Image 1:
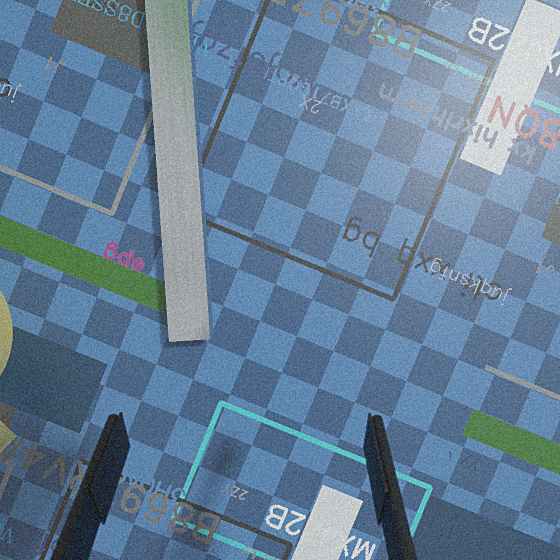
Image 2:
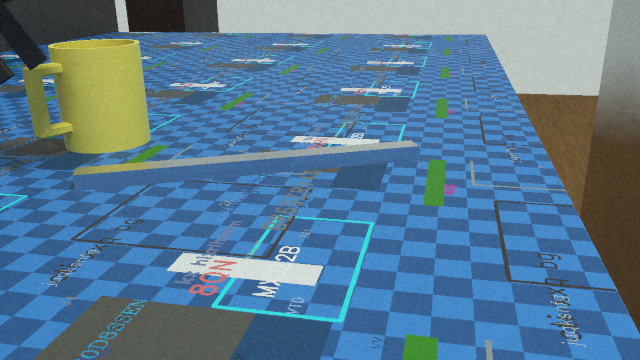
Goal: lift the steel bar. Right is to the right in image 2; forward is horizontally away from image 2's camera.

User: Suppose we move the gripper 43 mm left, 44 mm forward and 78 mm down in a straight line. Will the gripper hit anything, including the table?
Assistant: No.
